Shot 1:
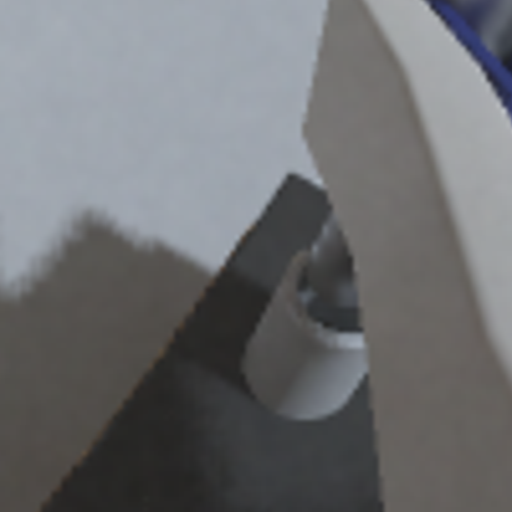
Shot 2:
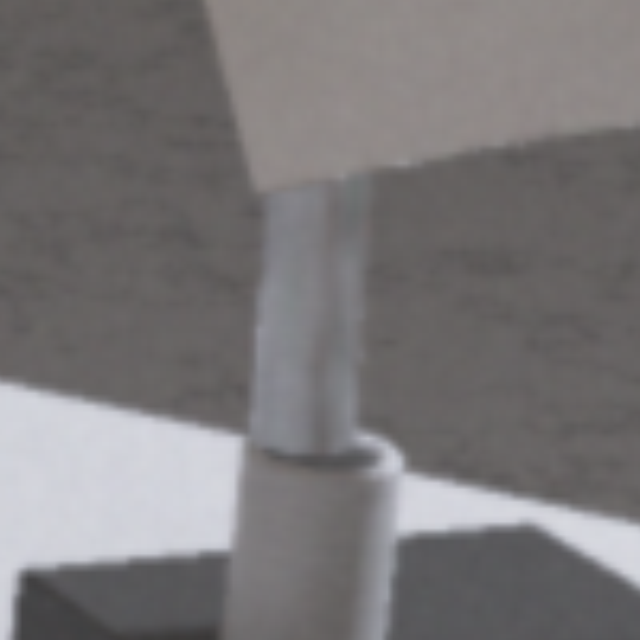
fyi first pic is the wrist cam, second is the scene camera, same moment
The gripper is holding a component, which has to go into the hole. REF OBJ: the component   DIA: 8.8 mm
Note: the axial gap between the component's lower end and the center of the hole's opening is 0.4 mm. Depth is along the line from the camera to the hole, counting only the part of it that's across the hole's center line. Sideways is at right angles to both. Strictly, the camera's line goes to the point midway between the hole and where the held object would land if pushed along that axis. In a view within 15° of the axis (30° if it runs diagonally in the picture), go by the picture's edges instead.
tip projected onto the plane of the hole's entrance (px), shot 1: [342, 276]
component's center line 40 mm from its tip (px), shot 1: [474, 27]
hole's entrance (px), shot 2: [322, 450]
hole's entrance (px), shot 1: [345, 291]
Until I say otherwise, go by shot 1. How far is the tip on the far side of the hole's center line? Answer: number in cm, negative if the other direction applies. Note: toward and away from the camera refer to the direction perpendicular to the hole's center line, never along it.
0.16
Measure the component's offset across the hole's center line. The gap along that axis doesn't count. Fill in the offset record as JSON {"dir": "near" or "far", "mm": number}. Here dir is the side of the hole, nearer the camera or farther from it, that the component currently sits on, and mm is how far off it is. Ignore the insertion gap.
{"dir": "far", "mm": 1.6}
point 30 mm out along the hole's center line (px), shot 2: [358, 108]
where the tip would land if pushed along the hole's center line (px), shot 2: [300, 445]
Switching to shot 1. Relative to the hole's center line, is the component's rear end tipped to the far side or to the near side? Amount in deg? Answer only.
far side, 3°
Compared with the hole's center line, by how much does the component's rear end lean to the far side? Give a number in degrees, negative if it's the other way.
3
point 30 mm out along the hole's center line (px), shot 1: [435, 128]
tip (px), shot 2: [301, 441]
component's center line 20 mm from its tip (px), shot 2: [318, 212]
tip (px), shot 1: [343, 274]
